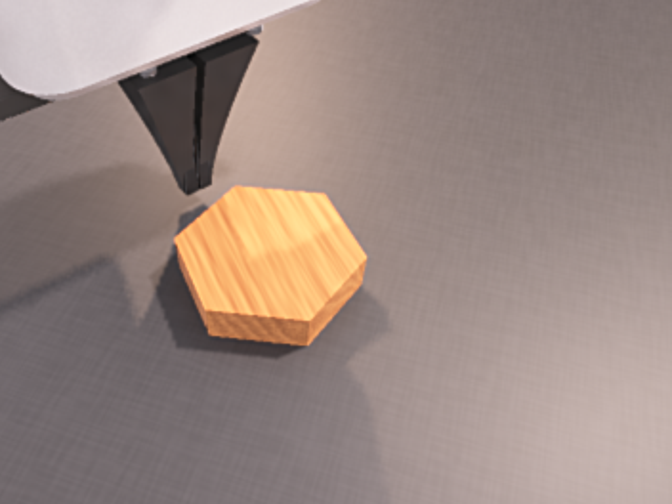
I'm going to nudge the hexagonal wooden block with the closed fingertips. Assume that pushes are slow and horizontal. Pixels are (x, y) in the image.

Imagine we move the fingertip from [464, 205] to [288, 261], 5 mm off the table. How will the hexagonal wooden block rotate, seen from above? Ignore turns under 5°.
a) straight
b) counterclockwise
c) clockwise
a
